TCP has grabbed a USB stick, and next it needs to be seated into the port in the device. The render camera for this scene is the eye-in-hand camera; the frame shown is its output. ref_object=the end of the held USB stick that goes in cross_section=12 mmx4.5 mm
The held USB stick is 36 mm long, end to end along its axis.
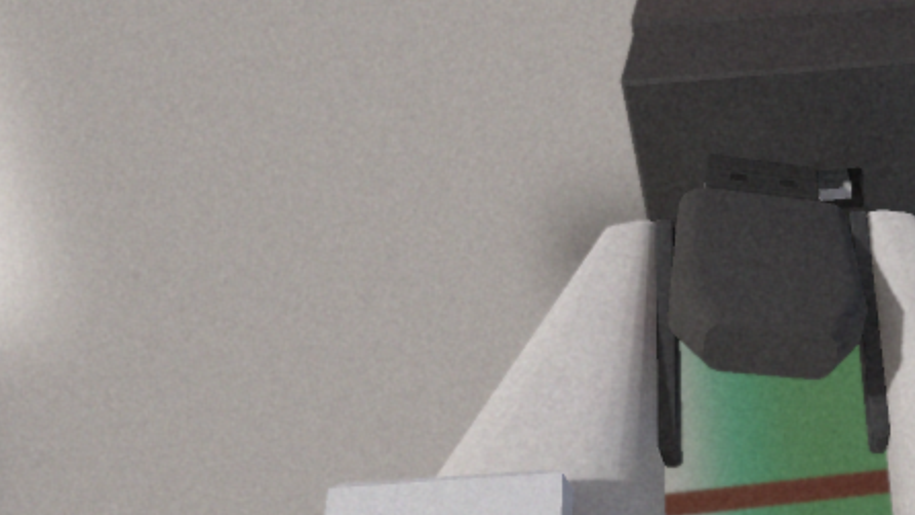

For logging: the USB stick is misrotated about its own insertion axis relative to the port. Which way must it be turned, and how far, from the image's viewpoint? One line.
counterclockwise 13.2 degrees
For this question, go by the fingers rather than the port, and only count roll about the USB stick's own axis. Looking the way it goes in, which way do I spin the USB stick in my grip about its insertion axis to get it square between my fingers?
Counterclockwise
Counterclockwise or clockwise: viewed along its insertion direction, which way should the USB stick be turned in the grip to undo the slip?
It should be turned counterclockwise in the grip.
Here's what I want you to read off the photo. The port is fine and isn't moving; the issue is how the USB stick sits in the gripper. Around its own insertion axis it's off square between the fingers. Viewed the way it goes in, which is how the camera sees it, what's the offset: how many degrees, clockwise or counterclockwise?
10.2 degrees clockwise
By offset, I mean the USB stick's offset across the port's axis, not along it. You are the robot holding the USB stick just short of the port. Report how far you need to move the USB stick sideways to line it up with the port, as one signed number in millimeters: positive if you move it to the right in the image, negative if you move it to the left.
+5 mm
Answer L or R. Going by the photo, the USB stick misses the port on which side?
L
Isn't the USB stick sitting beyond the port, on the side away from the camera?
No
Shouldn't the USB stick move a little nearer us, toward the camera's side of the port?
No
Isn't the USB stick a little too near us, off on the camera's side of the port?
Yes
